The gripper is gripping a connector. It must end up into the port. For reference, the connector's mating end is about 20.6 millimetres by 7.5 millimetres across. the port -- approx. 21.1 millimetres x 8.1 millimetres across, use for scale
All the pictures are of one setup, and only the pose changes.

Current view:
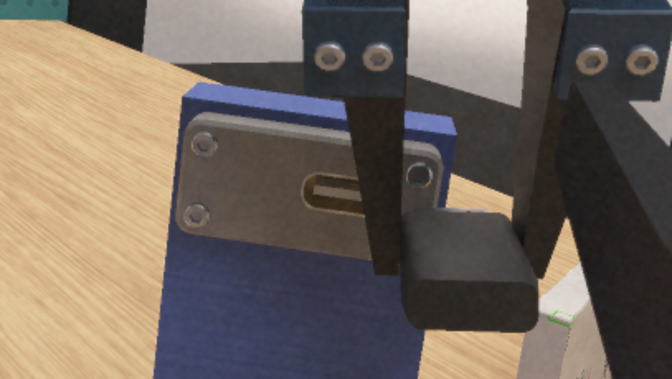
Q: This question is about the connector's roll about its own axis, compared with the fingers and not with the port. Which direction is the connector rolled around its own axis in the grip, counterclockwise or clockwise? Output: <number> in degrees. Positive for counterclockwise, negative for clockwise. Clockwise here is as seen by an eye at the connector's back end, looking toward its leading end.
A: 0

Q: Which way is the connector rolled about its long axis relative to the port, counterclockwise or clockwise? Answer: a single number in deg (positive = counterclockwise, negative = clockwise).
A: 7

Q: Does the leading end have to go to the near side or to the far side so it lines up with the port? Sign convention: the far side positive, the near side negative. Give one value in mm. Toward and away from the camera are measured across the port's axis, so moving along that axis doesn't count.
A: -7

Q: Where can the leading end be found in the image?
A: (452, 223)

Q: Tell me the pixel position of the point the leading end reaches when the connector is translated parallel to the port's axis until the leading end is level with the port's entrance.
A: (450, 218)

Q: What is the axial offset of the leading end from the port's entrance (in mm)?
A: 4 mm

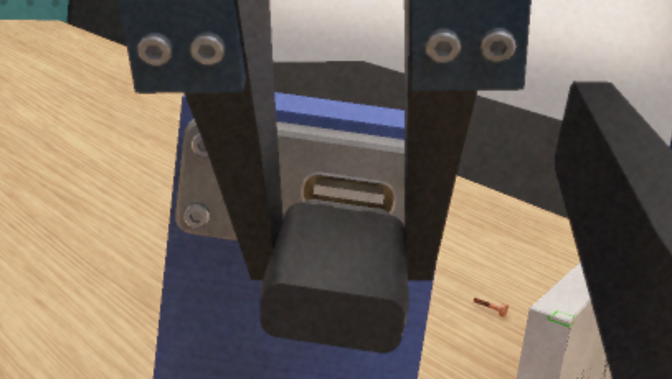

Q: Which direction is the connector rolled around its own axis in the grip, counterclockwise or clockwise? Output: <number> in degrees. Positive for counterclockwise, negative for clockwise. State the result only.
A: -9

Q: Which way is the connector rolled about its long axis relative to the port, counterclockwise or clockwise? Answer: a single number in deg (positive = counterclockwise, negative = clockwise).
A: 0

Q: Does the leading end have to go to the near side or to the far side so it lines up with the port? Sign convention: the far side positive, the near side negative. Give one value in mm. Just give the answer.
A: 0

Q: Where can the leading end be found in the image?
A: (345, 220)

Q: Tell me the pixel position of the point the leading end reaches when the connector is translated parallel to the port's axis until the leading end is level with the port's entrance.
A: (348, 195)

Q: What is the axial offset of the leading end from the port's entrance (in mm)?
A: 18 mm

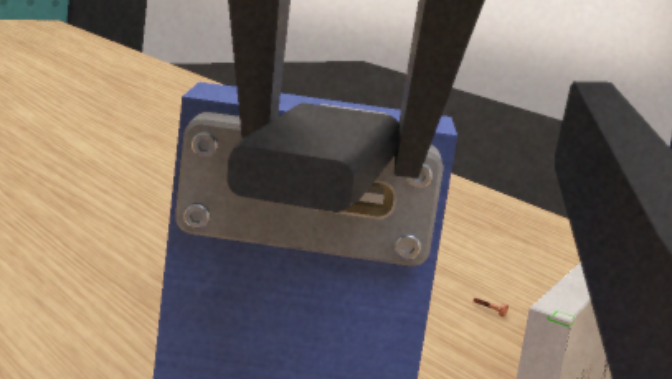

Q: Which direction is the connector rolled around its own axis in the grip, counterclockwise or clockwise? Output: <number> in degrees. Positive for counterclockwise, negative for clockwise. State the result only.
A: 3

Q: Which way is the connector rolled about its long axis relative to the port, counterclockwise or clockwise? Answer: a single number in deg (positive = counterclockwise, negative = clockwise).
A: 3

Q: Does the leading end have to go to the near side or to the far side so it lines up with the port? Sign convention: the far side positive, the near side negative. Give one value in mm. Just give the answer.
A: 18

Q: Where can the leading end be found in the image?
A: (351, 124)

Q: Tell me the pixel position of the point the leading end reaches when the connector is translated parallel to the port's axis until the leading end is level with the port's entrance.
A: (352, 122)

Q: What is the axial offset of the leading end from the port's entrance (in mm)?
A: 2 mm

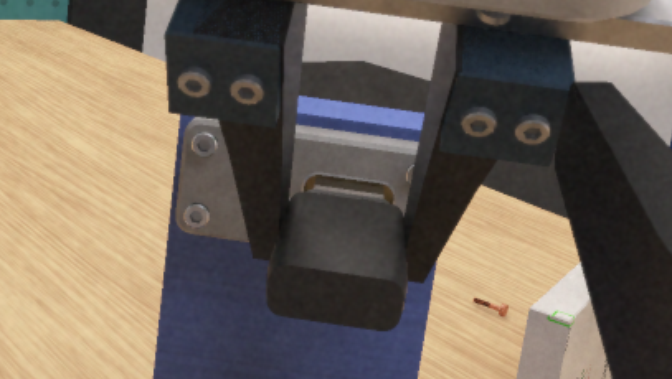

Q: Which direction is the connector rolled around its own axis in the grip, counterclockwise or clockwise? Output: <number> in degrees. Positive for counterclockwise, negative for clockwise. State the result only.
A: 0

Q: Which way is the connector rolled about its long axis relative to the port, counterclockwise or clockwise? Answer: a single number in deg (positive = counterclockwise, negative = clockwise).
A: 0

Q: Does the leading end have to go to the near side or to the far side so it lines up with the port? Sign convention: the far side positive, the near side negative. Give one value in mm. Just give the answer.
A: 0

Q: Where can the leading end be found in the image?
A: (346, 209)

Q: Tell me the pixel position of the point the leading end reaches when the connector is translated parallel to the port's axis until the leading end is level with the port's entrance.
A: (347, 195)

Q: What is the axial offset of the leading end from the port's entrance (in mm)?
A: 10 mm

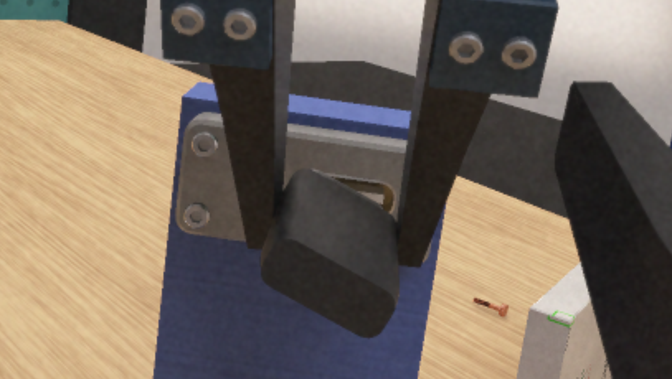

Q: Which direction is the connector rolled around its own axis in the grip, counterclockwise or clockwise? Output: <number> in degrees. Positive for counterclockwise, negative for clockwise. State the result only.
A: -24

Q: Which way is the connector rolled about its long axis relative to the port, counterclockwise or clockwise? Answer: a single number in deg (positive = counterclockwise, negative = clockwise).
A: -22

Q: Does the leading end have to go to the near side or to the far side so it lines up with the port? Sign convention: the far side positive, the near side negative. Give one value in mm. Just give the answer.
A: 3

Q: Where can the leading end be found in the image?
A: (340, 200)

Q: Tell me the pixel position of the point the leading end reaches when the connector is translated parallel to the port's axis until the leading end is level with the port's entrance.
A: (343, 184)

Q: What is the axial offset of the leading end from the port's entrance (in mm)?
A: 13 mm

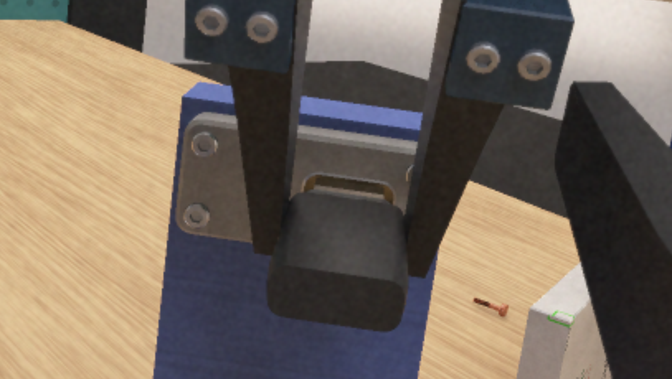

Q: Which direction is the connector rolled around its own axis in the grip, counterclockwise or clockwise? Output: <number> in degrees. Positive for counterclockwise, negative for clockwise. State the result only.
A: 0

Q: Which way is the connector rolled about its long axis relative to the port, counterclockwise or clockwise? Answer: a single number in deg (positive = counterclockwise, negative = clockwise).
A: 0

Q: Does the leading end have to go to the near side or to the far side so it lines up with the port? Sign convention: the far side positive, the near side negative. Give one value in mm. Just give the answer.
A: 0

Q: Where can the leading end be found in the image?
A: (346, 209)

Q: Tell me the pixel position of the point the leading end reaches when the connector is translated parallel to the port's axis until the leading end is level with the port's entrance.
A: (348, 195)

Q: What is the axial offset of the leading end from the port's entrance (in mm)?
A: 10 mm

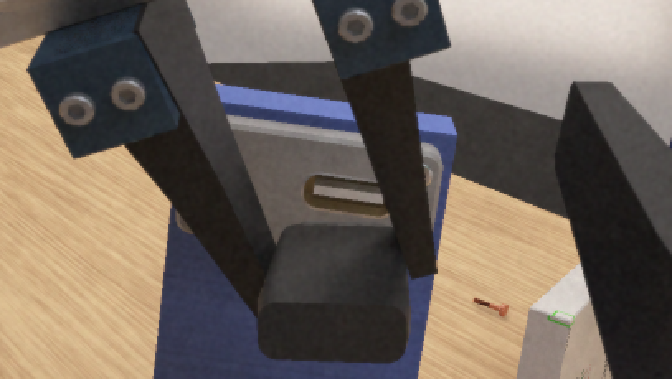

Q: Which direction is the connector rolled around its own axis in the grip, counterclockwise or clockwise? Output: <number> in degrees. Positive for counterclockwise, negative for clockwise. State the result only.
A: -18

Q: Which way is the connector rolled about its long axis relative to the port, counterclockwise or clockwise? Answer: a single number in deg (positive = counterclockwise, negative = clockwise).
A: 7

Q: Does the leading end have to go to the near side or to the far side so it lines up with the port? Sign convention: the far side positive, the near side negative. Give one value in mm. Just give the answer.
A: -2

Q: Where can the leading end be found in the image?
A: (342, 238)

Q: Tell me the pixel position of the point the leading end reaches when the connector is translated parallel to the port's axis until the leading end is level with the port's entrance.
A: (347, 203)

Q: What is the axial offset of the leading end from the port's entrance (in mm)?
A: 24 mm

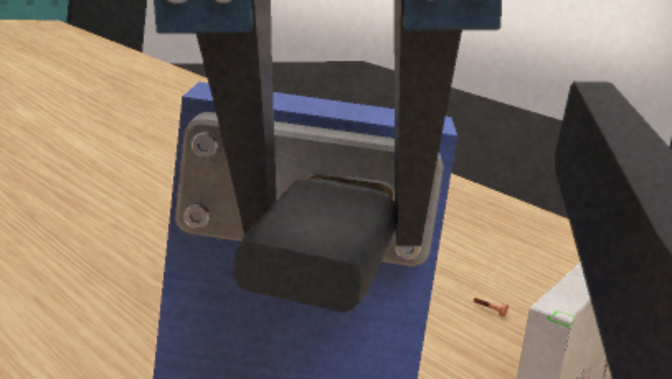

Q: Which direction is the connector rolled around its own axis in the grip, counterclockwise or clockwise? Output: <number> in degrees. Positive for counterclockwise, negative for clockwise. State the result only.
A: -9

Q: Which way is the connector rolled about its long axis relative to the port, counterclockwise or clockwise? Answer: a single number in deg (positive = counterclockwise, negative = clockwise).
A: -1

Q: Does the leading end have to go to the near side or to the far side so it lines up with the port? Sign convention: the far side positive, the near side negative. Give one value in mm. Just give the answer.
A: 0

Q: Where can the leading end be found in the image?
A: (348, 200)

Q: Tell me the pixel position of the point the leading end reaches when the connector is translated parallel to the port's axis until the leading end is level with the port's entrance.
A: (348, 195)

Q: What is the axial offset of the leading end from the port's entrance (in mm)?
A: 4 mm
